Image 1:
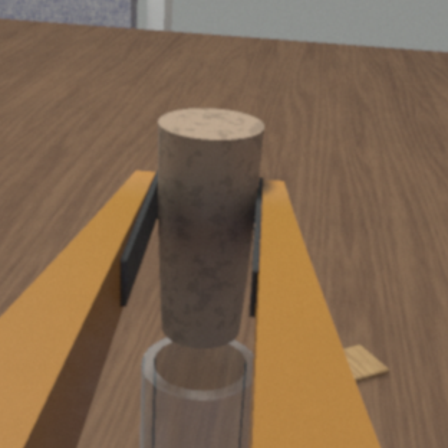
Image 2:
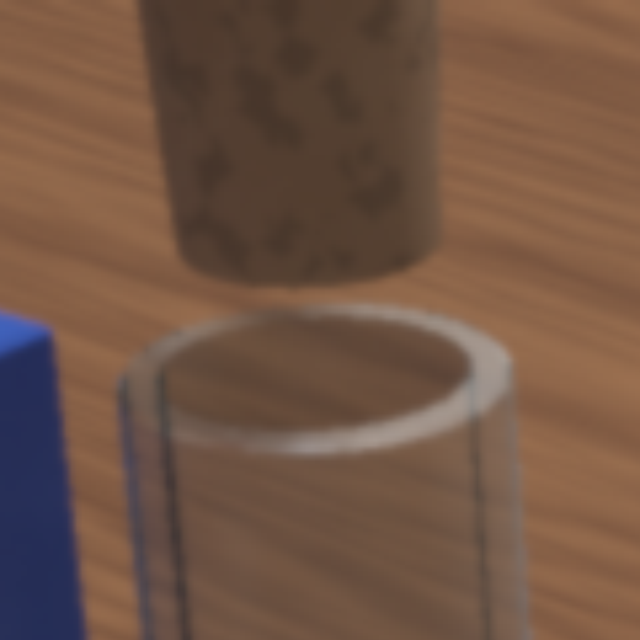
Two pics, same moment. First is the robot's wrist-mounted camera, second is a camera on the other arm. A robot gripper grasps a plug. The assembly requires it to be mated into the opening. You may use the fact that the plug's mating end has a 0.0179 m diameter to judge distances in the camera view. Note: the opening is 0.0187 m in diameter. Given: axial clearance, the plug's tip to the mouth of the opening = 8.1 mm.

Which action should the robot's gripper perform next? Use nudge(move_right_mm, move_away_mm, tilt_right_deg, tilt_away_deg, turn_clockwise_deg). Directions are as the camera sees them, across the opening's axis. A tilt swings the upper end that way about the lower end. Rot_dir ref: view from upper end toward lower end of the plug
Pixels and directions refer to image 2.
nudge(-0.3, -0.1, 0, 0, 0)
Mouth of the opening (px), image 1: (200, 362)
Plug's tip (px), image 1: (200, 327)
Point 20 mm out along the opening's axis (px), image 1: (204, 273)
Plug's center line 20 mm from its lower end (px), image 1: (205, 234)
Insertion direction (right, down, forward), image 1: [-0.05, 0.93, 0.36]
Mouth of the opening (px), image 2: (314, 372)
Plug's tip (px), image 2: (309, 242)
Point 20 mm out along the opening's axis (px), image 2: (287, 44)
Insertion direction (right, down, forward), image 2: [-0.01, 0.85, 0.52]
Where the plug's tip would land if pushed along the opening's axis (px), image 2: (320, 371)
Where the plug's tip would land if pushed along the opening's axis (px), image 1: (198, 362)
